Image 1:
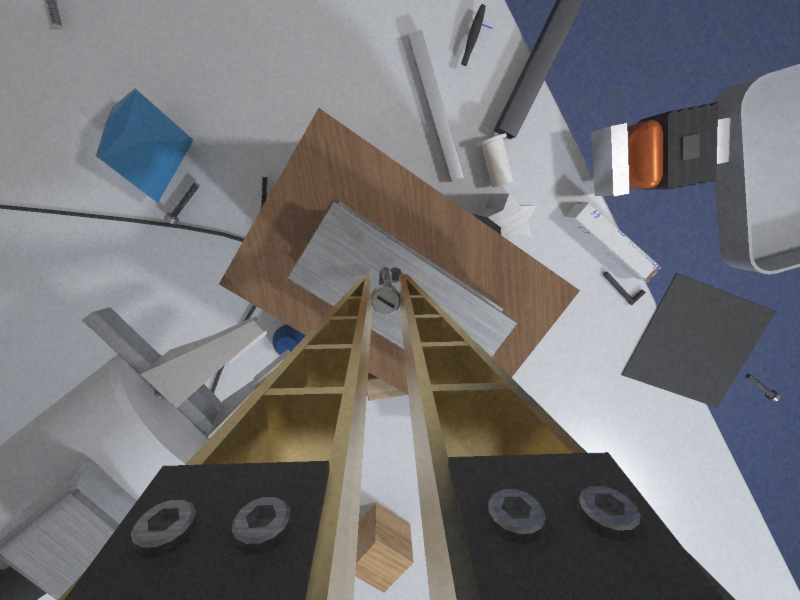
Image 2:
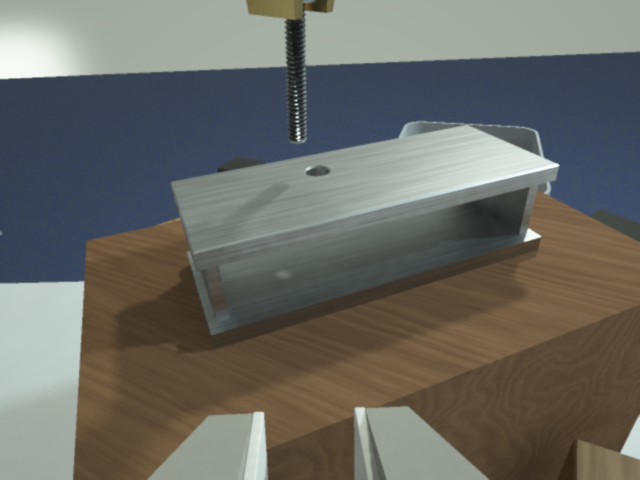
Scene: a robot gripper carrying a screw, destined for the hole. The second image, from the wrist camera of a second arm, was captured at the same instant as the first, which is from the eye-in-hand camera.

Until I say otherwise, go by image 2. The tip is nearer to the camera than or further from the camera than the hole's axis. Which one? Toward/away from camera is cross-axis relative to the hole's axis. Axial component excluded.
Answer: Nearer
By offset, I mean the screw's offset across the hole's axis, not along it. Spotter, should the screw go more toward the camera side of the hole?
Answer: No
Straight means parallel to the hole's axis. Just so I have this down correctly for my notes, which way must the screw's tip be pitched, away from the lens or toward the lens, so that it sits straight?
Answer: Toward
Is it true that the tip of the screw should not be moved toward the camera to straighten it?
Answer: No
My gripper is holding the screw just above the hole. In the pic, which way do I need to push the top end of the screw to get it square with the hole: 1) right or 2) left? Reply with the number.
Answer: 2
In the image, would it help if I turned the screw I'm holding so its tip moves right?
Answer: Yes
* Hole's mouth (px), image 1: [394, 275]
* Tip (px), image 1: [385, 272]
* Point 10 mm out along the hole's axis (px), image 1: [395, 280]
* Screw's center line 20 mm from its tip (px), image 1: [385, 286]
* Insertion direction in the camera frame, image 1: [-0.03, -0.25, 0.97]
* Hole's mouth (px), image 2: [317, 170]
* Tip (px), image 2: [297, 140]
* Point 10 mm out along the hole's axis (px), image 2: [315, 135]
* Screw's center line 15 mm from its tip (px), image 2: [296, 80]
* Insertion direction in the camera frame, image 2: [0.04, 0.85, 0.53]
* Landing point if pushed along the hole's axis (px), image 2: [299, 173]
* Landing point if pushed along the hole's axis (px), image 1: [385, 268]
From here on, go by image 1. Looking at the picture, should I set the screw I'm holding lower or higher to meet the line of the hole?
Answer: lower
